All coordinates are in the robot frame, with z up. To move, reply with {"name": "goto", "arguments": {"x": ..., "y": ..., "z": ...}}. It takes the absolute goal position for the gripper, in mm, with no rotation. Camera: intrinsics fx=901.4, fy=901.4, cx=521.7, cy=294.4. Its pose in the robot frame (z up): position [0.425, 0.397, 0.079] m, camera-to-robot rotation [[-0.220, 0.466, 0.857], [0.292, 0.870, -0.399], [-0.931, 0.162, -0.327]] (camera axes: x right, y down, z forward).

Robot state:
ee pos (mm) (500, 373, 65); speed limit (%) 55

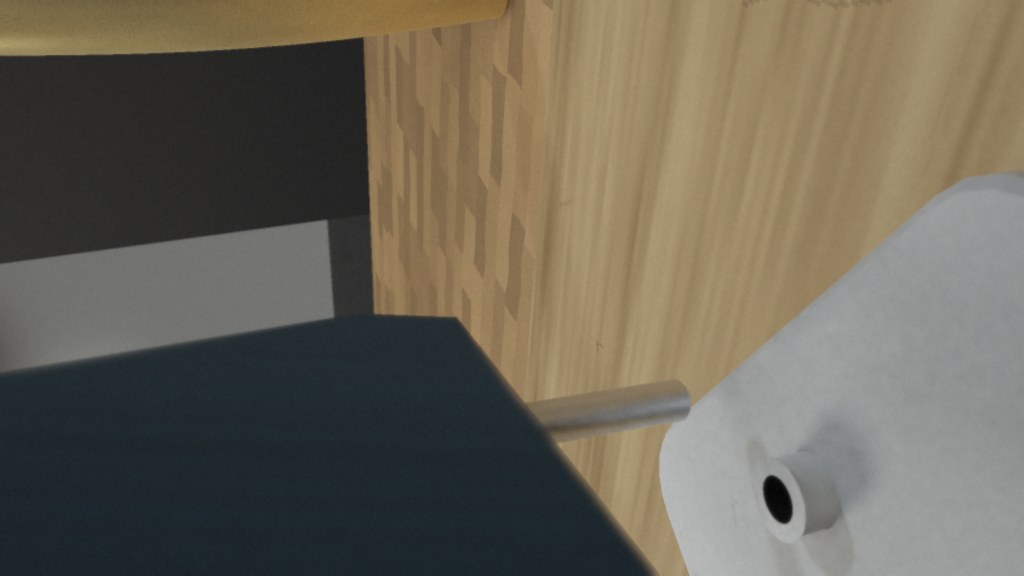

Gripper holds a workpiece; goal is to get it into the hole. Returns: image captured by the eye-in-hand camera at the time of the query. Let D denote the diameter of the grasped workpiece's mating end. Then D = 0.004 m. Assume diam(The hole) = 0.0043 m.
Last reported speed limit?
55%
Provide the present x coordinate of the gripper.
500
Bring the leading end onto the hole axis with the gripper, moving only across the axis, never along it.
{"name": "goto", "arguments": {"x": 496, "y": 385, "z": 65}}
